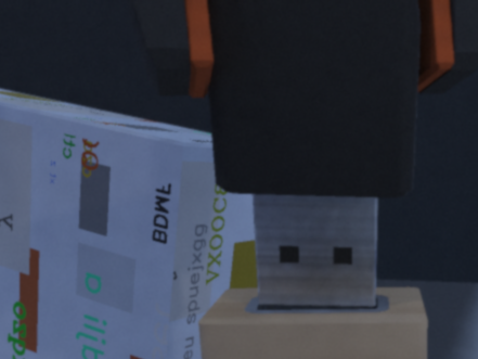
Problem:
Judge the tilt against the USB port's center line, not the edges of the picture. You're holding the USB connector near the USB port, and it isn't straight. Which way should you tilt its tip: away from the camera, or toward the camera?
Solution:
toward
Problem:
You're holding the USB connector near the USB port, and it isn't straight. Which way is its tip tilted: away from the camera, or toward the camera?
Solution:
away
